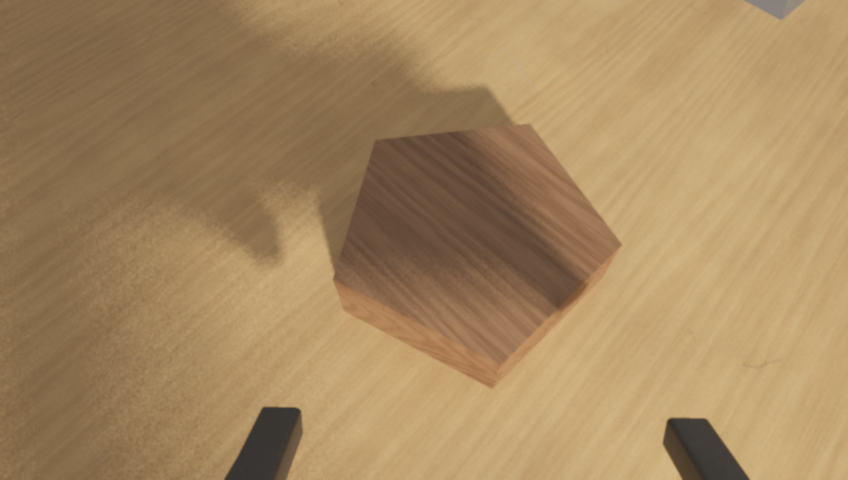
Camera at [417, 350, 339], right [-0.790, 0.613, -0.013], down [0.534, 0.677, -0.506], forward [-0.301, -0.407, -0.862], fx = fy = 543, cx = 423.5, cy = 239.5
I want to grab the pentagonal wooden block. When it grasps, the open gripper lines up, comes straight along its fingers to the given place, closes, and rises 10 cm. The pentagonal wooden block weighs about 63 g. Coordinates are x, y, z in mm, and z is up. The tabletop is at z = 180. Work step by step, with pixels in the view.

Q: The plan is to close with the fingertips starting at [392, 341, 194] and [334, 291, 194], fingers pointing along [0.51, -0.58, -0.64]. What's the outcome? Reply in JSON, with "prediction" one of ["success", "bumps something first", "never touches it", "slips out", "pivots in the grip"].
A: Open fingertips: [488, 455] and [519, 205]
Their height above the table: 14 mm
Way in: a finger hits the pentagonal wooden block at [574, 194].
Answer: {"prediction": "bumps something first"}
